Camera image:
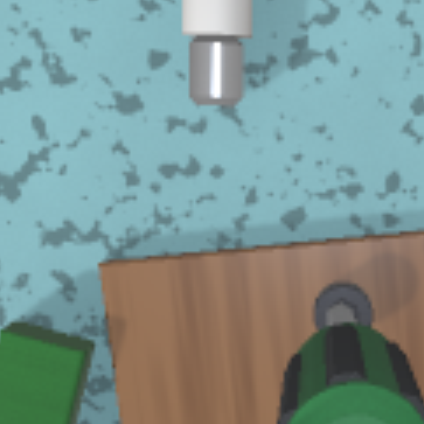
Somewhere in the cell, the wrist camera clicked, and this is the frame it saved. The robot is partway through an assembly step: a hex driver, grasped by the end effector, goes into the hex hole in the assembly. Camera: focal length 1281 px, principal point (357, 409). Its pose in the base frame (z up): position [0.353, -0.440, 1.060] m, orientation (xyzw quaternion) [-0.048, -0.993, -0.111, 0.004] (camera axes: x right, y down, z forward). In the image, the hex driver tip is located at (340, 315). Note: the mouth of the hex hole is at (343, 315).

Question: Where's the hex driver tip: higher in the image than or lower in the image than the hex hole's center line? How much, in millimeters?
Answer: 1 mm higher
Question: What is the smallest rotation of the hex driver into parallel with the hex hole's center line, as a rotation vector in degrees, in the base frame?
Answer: [-1, 1, 0]
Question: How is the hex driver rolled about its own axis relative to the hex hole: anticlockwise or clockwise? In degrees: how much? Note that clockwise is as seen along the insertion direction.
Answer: Can't tell exactly from this view: probably between 16 degrees clockwise and 15 degrees anticlockwise. I'd look again from closer, or from another side.
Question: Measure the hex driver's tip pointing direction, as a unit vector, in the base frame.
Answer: [0.01, 0.01, -1.00]
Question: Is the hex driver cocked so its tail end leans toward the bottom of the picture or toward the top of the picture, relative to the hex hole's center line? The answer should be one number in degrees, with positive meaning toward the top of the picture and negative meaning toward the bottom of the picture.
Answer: 1
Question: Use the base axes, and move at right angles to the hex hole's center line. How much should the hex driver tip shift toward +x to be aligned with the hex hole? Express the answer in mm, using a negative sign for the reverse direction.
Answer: -1
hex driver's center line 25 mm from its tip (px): (342, 334)
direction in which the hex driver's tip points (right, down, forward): [-0.03, -0.21, 0.98]
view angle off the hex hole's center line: 9 degrees
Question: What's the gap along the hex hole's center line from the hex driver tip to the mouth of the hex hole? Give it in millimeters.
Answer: Hard to tell when looking along the axis: roughly 1 to 29 mm. A look from the side would help.
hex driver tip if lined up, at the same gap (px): (343, 321)
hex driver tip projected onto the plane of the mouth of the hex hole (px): (340, 310)
